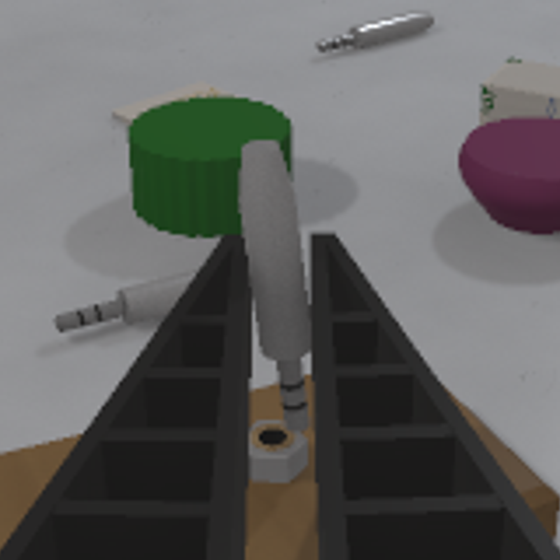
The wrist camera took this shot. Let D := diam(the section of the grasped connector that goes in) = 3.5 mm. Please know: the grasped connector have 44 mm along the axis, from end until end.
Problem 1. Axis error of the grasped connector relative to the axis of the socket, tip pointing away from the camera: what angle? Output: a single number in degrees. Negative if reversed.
-0.6
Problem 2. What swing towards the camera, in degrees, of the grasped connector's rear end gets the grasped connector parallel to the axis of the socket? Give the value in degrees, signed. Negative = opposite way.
0.6
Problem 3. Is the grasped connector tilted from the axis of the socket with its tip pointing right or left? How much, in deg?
5.4° right
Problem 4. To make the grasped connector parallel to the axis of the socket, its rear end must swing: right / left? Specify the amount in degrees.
5.4° right
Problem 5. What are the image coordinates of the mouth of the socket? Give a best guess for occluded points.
[272, 437]
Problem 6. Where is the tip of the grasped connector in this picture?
[297, 427]
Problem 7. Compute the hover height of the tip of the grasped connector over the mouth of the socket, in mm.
2
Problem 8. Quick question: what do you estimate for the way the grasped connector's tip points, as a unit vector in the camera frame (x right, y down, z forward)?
[0.10, 0.94, 0.33]
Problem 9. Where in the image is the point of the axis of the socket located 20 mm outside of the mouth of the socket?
[269, 320]
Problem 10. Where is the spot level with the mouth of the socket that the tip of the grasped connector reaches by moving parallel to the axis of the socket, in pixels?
[298, 436]
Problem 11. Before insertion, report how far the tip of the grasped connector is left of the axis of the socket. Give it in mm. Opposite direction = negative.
-4
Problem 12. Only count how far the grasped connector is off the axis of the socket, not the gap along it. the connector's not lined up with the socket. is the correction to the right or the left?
to the left
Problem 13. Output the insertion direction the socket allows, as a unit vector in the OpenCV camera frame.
[0.01, 0.94, 0.34]
